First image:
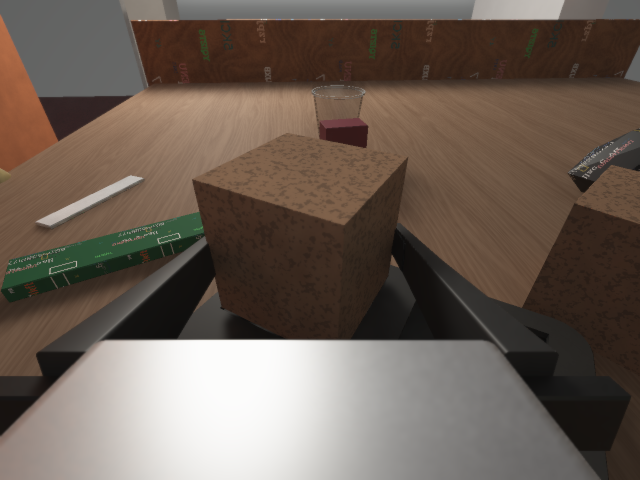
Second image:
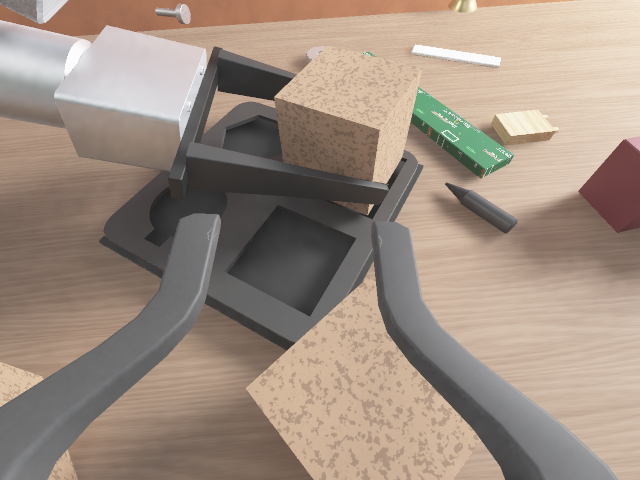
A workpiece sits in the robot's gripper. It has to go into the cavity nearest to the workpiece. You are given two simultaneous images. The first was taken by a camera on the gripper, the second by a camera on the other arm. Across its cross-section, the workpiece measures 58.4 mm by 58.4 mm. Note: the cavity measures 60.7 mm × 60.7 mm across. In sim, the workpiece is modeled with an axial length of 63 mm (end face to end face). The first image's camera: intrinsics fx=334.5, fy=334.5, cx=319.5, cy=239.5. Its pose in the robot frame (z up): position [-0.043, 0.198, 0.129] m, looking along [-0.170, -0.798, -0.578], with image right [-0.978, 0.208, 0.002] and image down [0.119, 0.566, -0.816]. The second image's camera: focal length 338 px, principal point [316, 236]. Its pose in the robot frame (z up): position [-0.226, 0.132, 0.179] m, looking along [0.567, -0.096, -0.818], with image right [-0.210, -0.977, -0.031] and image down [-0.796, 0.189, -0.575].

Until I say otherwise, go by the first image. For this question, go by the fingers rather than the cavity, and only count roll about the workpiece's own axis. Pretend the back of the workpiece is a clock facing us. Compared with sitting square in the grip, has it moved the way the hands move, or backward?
It has moved the way the hands move, 29°.
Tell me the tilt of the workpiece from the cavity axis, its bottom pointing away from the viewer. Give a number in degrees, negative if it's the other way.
0
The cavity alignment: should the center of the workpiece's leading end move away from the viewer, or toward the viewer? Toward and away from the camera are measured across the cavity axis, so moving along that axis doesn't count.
away
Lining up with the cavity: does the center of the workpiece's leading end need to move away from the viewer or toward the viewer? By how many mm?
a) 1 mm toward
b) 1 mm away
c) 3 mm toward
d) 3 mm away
d
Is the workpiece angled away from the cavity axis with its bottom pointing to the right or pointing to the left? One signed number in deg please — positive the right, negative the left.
0
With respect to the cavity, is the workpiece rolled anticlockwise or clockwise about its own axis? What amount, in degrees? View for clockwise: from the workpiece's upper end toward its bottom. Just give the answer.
0 degrees
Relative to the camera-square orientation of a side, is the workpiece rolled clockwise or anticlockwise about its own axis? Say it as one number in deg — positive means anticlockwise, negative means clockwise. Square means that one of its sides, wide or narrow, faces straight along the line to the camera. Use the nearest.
-31
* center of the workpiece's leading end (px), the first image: [309, 290]
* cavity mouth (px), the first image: [309, 290]
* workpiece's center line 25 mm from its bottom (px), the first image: [309, 249]
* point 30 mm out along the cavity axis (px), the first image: [307, 241]
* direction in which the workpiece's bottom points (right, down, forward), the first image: [-0.01, 0.81, 0.58]
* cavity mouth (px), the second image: [349, 172]
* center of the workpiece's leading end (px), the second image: [345, 170]
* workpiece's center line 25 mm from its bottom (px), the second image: [347, 140]
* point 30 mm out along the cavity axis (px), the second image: [352, 136]
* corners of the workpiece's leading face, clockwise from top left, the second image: [328, 132], [402, 157], [367, 215], [286, 183]
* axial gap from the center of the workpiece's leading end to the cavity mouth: 3 mm
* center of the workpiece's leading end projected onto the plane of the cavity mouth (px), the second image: [345, 172]
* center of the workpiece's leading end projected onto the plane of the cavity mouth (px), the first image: [309, 294]
